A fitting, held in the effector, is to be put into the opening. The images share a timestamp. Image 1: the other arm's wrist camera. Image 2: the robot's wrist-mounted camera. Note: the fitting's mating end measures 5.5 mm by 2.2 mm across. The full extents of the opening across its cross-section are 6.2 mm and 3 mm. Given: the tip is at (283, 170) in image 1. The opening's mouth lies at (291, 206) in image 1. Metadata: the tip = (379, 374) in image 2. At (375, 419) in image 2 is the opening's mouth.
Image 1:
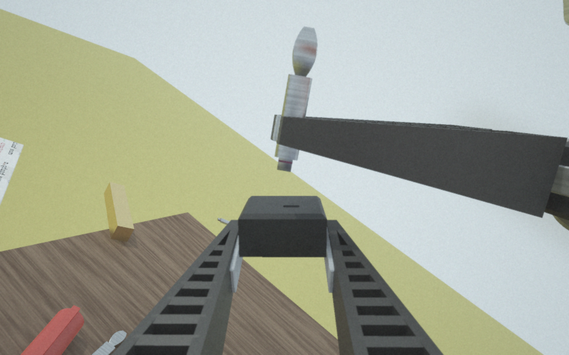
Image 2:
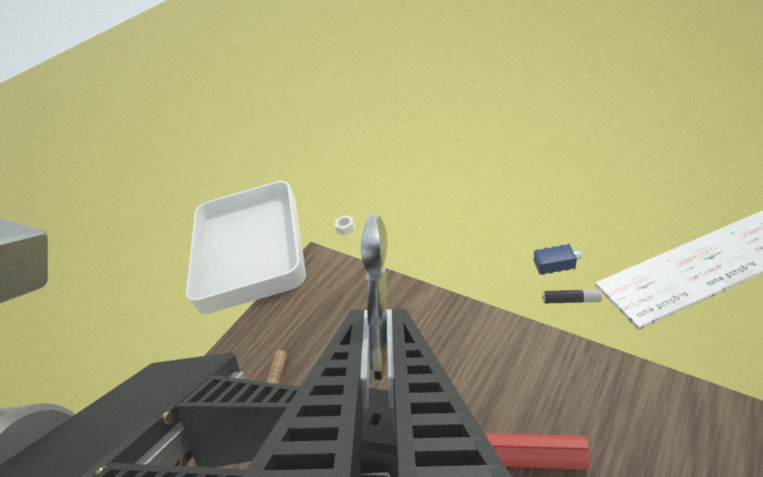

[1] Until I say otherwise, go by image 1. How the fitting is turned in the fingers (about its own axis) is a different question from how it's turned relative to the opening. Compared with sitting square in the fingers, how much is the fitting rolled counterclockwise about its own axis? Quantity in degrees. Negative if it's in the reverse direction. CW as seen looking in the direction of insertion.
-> -13

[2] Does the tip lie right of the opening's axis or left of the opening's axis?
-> left

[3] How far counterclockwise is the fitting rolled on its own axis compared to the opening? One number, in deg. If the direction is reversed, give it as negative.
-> 1

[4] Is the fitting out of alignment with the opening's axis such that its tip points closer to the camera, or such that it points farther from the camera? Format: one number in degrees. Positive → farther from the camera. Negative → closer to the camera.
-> 0

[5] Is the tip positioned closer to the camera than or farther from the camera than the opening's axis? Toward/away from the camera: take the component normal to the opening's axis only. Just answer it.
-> farther

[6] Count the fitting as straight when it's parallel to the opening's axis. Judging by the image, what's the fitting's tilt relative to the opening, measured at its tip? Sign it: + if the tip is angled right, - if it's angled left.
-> -10°

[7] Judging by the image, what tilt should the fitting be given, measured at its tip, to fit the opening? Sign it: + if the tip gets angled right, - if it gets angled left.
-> 10°

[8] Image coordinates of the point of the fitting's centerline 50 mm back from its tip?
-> (307, 35)

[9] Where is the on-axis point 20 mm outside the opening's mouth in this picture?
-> (291, 155)

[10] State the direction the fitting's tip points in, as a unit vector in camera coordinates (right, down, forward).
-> [-0.17, 0.97, 0.18]

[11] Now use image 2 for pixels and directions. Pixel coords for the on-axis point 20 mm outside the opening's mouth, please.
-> (375, 360)

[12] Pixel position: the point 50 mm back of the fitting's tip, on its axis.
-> (373, 225)

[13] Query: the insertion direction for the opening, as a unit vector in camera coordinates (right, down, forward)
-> [-0.01, 0.97, 0.23]

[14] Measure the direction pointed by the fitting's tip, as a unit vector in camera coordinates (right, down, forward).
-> [0.03, 0.92, 0.39]

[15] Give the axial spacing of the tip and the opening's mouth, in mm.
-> 14.0 mm

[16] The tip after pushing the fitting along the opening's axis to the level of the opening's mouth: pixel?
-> (379, 414)

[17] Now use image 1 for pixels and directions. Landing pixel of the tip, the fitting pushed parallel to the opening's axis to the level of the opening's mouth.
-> (284, 205)
